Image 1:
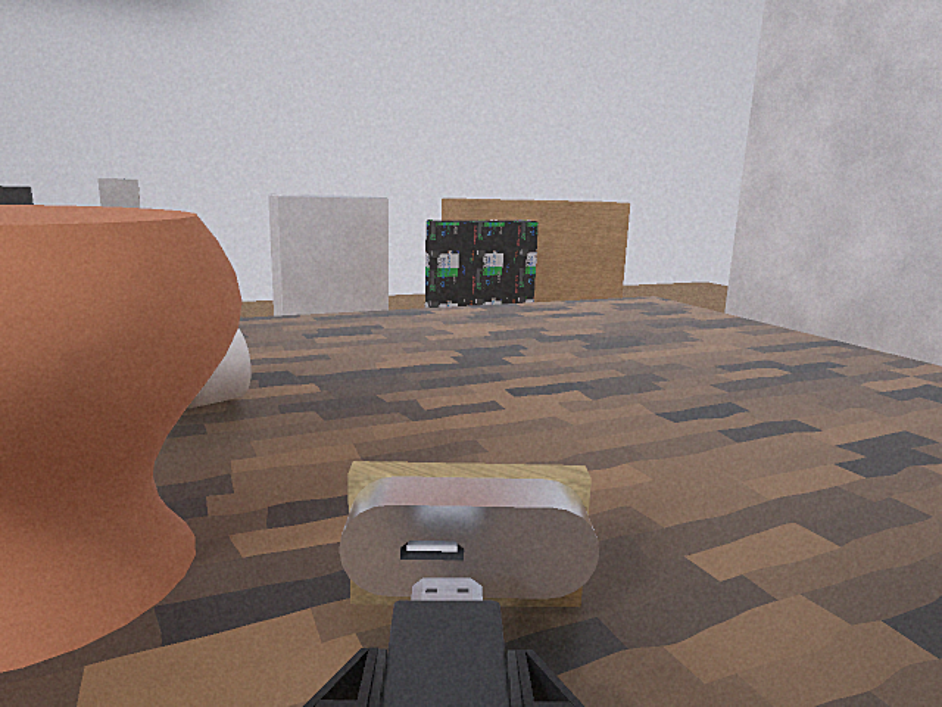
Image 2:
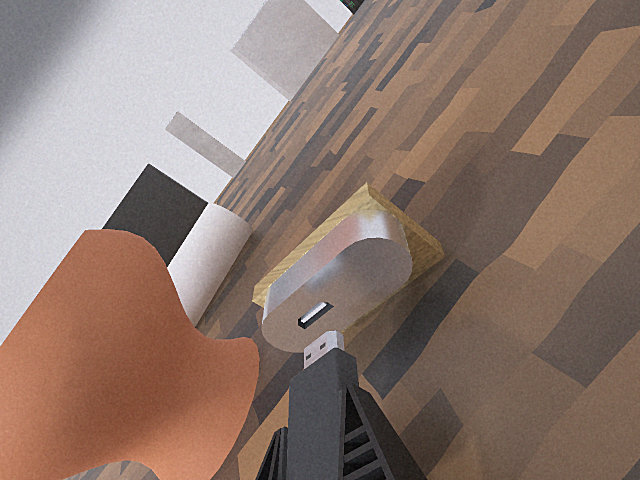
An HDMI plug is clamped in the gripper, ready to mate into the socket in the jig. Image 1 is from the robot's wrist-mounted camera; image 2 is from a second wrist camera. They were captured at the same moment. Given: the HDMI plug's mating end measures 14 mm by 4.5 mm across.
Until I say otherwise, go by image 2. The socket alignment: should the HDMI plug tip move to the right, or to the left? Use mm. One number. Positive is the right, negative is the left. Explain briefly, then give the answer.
Tip at x=320, y=342, socket at x=313, y=314
Gap along the axis ≈ 13.7 mm
Pushed straight in, it lands at x=320, y=308
Its miss has a component of 7.3 px to the right
Scale that way ≈ 3.14 px/mm
Offset = 7.3 / 3.14 = 2.3 mm
Final answer: -2.3
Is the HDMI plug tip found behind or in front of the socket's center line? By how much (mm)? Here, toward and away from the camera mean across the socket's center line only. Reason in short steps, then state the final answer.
Image 2: tip at x=320, y=342, socket at x=313, y=314
Image 1: tip at x=447, y=587, socket at x=432, y=550
Let g be the gap along the axis, d the offset away from image 2's camera, and s the offset to the right in image 2
s ≈ 2.3 mm
In image 2 it looks 8.0 mm out along the axis: 0.73 g + 0.69 d - 0.01 s = 8.0
In image 1 it looks 3.6 mm across the axis (right is positive): -0.72 d + 0.69 s = 3.6
Solving: g = 13.6 mm, d = -2.8 mm
Final answer: 2.8 mm in front
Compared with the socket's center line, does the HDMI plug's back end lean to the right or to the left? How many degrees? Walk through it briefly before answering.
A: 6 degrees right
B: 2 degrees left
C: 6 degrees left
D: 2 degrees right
Tip at x=320, y=342
30 mm back along its center line: x=324, y=443
If it were straight, that would be at x=321, y=442
The difference has a component of 3.5 px to the right
At about 4.21 px/mm, that's 3.5 / 4.21 = 0.8 mm
Its back end leans asin(0.8 / 30) = 2° that way, so its tip points to the left
Final answer: D
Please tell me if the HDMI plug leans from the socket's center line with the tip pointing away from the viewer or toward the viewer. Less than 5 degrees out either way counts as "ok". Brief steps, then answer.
Tip at x=320, y=342
30 mm back along its center line: x=324, y=443
If it were straight, that would be at x=321, y=442
The difference has a component of 0.7 px away from the viewer
At about 2.21 px/mm, that's 0.7 / 2.21 = 0.3 mm
Its back end leans asin(0.3 / 30) = 1° that way, so its tip points toward the viewer
Final answer: ok
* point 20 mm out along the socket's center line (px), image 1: x=428, y=606
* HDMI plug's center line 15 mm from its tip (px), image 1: x=446, y=638
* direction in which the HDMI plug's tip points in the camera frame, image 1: [-0.03, -0.28, 0.96]
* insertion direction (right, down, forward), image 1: [-0.02, -0.25, 0.97]
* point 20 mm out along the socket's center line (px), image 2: x=312, y=366
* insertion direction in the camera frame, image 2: [0.00, -0.60, 0.80]
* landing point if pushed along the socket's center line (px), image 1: x=448, y=550
